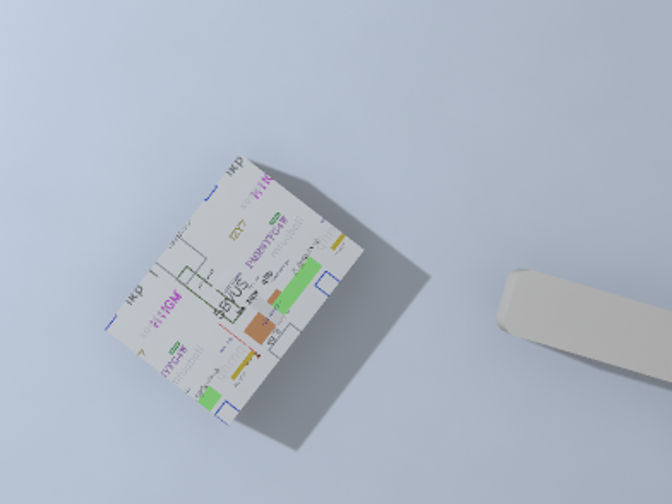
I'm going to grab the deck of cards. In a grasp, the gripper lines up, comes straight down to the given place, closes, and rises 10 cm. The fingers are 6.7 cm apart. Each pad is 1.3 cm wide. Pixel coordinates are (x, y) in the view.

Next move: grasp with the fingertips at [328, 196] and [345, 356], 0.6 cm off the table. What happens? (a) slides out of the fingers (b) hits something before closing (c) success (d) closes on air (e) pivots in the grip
a
